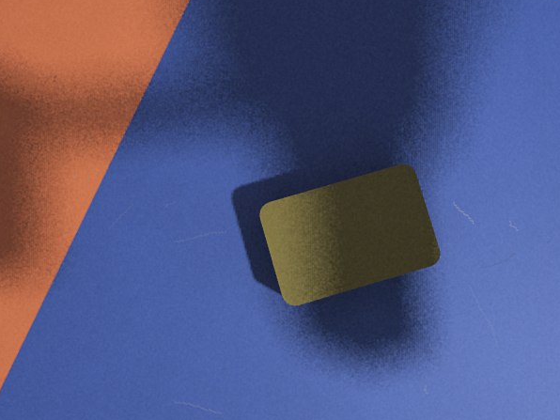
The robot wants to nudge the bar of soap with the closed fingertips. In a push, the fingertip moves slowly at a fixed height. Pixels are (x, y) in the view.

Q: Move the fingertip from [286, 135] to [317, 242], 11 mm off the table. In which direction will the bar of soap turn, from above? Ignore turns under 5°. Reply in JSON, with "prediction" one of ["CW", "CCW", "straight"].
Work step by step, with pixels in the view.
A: In the view, it goes mostly down.
The center of mass is at [347, 233].
The push's line passes left of the center of mass.
Pushing down, left of the center of mass, turns it counterclockwise.
Answer: {"prediction": "CCW"}
